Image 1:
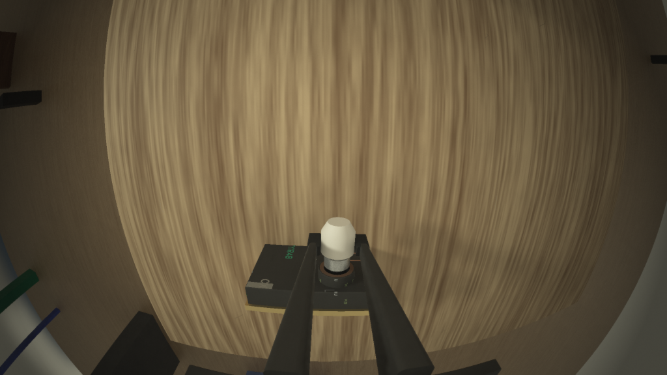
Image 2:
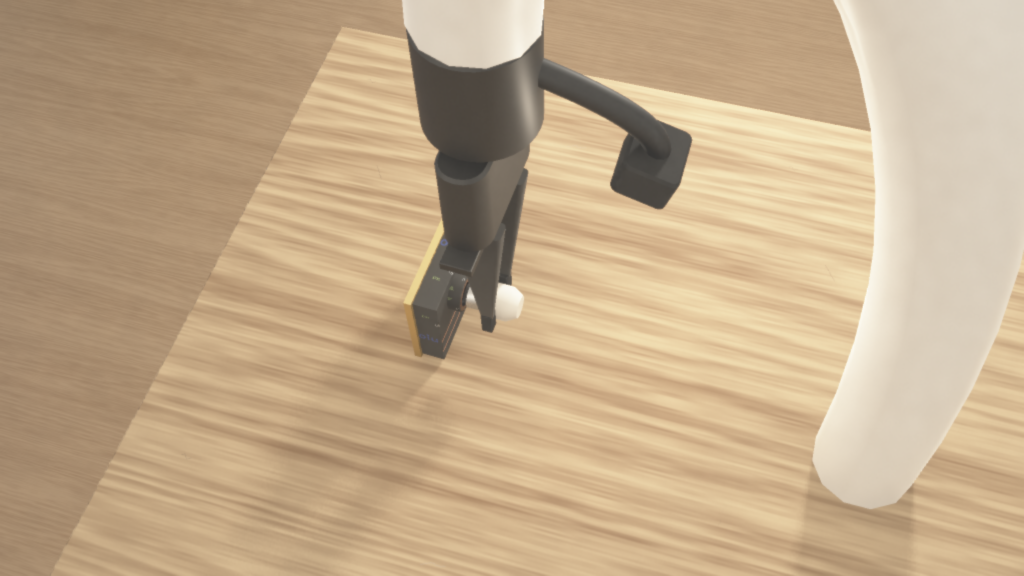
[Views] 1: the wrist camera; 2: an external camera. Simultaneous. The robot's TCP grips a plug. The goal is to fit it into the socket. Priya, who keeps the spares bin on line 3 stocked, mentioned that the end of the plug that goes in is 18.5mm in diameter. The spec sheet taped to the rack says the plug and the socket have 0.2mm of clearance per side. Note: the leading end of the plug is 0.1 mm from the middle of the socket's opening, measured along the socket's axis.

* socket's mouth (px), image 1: x=336, y=267
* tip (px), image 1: x=336, y=267
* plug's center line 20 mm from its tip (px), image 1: x=337, y=243
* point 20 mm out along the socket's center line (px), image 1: x=337, y=243
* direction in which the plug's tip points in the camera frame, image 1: [-0.03, 0.96, 0.28]
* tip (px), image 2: x=467, y=292
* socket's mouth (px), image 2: x=466, y=292
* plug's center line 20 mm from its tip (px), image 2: x=495, y=300
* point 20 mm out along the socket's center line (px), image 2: x=495, y=300
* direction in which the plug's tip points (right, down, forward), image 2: [-0.95, -0.26, 0.19]
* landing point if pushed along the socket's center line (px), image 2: x=466, y=292
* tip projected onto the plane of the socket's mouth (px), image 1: x=336, y=267
